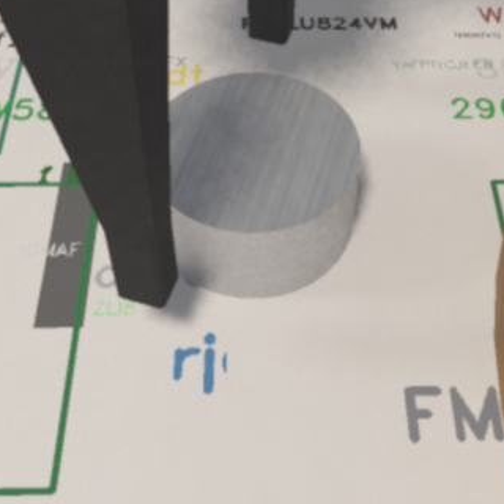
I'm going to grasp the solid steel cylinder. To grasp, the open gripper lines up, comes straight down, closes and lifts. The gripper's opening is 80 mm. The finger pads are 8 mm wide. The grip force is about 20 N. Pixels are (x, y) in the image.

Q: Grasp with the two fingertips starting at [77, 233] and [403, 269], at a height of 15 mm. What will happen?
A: It slips out as the fingers close.
